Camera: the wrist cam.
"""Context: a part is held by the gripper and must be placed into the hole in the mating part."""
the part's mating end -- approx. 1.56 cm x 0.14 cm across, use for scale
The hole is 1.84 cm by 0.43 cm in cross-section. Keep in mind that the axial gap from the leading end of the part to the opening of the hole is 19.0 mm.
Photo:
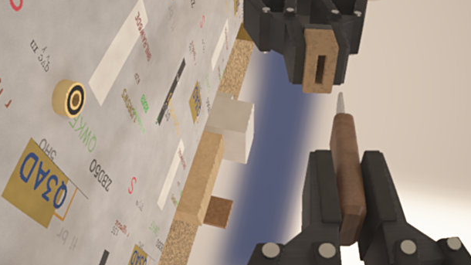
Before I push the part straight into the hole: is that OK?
Not yet. Swing the part's tail end 3.8° right and 11.5° farther from the camera, pivoting on its tip. Shift the part 6.0 mm left and 6.8 mm closer to the camera. Then guide it straight in.
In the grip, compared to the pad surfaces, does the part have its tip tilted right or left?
right
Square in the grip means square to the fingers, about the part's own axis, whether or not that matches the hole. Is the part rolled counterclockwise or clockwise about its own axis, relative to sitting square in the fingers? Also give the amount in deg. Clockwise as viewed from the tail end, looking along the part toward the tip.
clockwise, 0.6°
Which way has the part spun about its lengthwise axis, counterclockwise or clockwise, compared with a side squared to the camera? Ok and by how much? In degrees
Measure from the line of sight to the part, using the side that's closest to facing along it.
clockwise, 13.2°
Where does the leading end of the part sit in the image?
(338, 98)
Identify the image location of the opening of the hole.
(320, 70)
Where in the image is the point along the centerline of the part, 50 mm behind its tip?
(343, 155)
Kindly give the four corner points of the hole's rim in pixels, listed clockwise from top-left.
(318, 55), (326, 56), (322, 84), (314, 84)
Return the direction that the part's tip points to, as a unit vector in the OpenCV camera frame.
[0.19, -0.44, 0.88]
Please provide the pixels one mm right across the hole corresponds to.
1.8
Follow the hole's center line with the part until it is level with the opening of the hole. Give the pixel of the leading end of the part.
(333, 77)
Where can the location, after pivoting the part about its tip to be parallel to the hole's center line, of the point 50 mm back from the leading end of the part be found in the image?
(354, 172)
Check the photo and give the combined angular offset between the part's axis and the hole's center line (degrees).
12.1°
